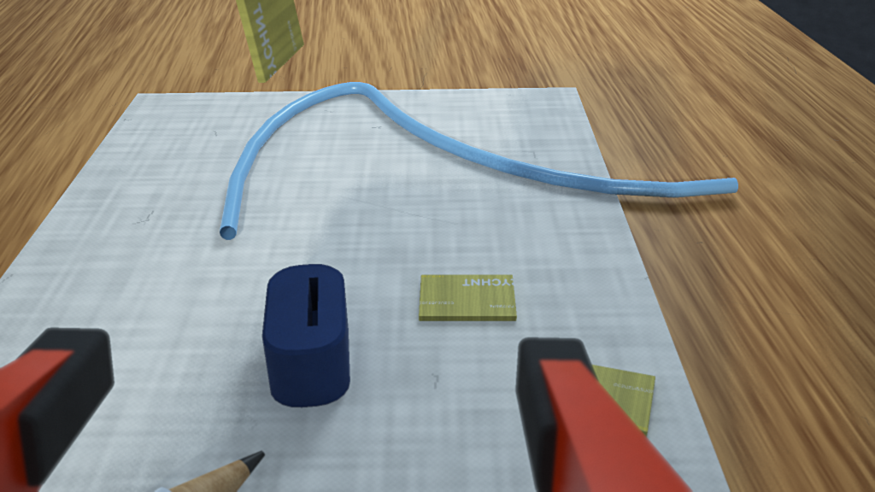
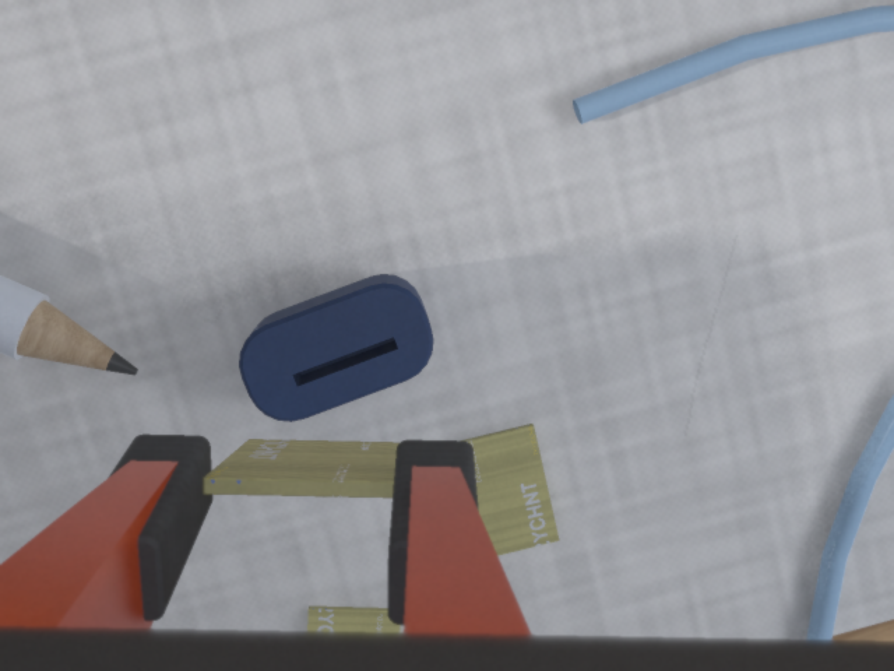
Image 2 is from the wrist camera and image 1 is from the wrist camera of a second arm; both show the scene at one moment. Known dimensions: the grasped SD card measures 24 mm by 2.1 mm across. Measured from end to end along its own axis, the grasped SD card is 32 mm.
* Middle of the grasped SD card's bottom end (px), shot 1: (282, 63)
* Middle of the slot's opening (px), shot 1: (313, 300)
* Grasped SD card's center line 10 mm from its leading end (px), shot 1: (272, 25)
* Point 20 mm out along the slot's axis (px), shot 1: (306, 244)
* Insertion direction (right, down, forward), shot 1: [0.01, 0.84, 0.53]
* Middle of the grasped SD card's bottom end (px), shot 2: (325, 447)
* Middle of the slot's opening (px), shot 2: (345, 361)
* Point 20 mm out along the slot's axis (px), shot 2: (342, 380)
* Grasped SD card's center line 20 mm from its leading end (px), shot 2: (310, 470)
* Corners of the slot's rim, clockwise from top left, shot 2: (292, 374), (393, 337), (398, 348), (297, 386)
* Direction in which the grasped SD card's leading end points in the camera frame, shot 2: [-0.01, -0.05, 1.00]
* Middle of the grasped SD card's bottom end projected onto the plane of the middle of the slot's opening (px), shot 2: (343, 357)
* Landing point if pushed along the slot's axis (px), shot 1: (309, 301)
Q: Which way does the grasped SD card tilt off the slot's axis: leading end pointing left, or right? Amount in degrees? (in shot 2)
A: 3 deg right
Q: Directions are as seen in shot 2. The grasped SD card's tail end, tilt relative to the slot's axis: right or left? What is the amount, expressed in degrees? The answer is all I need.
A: 3 deg left
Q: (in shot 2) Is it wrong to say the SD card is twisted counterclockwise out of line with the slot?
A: Yes
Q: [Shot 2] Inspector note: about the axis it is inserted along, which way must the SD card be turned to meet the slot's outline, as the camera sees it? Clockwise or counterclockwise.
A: counterclockwise
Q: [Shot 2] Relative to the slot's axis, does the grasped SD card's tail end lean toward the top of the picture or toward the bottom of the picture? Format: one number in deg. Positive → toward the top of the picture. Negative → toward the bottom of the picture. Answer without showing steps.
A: 7
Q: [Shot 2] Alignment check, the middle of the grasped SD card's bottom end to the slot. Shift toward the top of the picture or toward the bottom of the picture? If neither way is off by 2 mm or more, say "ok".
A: ok
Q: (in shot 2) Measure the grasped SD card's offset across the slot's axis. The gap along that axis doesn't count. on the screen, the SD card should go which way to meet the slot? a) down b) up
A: a
